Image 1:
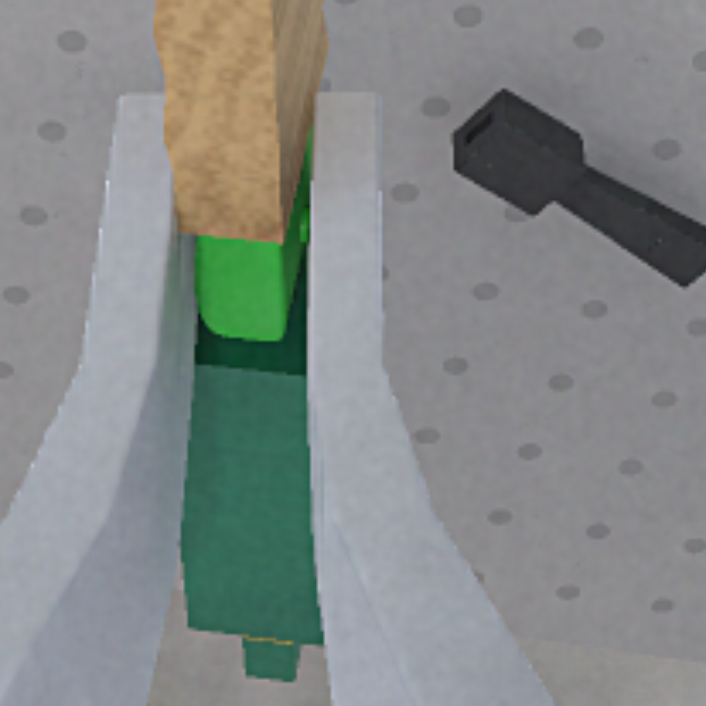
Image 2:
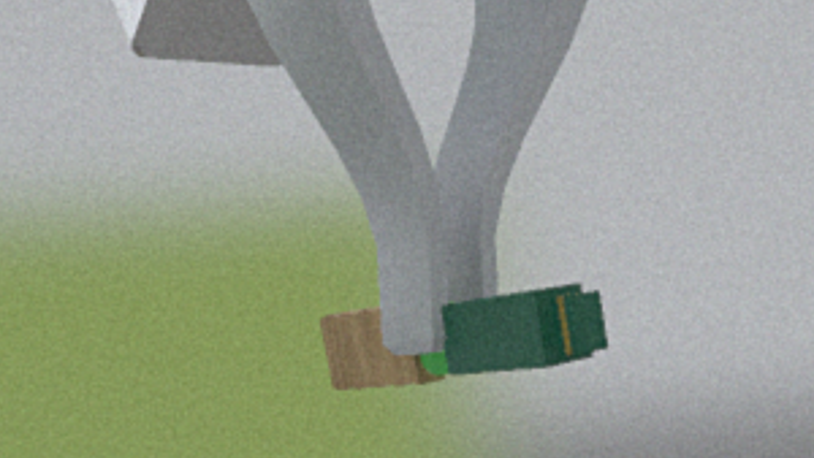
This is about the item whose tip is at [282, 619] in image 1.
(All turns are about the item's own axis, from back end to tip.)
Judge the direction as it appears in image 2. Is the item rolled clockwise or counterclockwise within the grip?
counterclockwise
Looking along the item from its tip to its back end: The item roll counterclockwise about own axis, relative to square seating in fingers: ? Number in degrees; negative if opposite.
9
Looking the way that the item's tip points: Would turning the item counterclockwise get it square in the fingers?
yes
